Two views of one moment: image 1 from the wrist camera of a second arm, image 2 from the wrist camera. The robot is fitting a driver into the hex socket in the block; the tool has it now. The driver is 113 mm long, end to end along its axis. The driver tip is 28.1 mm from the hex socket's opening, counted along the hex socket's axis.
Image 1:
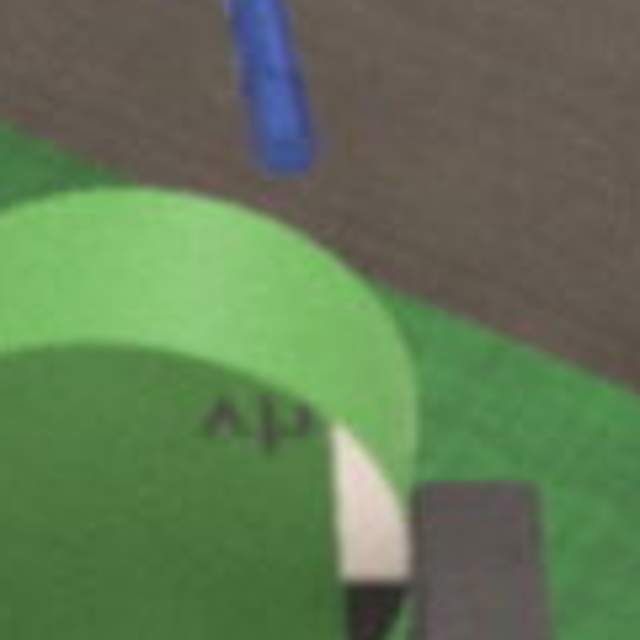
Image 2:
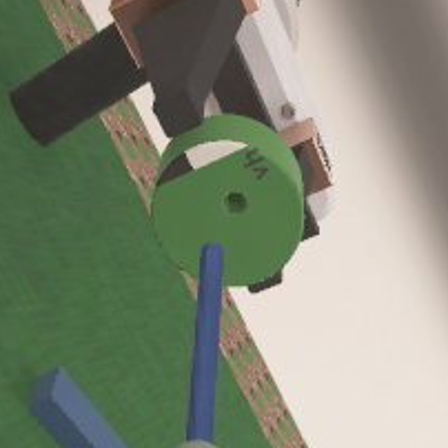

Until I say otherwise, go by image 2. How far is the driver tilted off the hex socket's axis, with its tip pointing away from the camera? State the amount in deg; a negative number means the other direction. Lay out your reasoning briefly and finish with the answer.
If it were straight, the driver would be seen about 29° from end-on
It's seen about 41° from end-on
Its tail end leans 41 - 29 = 12° farther from the camera, so its tip points closer to the camera
Answer: -12
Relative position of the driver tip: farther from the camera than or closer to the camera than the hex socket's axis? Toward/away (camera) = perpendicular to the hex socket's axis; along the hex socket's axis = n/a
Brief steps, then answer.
Image 2: tip at (212, 250), hex socket at (234, 204)
Image 1: tip at (287, 153), hex socket at (190, 360)
Let g be the gap along the axis, d the offset away from image 2's camera, and s the offset to the right in image 2
s ≈ -4.3 mm
In image 2 it looks 9.7 mm out along the axis: 0.44 g + 0.9 d + 0.02 s = 9.7
In image 1 it looks 17.8 mm out along the axis: 0.67 g - 0.5 d + 0.55 s = 17.8
Solving: g = 28.0 mm, d = -2.8 mm
Answer: Closer
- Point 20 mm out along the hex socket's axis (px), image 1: (218, 190)
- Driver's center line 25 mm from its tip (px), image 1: (258, 20)
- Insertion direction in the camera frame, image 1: [0.00, 0.61, -0.79]
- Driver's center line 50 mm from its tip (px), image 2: (200, 431)
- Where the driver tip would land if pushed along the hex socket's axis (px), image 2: (217, 190)
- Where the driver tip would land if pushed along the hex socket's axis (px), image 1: (258, 384)
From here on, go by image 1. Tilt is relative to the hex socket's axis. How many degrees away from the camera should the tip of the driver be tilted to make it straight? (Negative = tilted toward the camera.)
8°
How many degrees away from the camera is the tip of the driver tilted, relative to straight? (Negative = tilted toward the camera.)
-8°
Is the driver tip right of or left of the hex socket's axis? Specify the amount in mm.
Right, 5.0 mm
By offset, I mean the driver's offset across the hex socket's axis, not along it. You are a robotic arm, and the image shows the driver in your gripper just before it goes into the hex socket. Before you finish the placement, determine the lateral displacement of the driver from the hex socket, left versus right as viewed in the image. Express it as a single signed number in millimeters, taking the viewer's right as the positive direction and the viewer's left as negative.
+5.0 mm
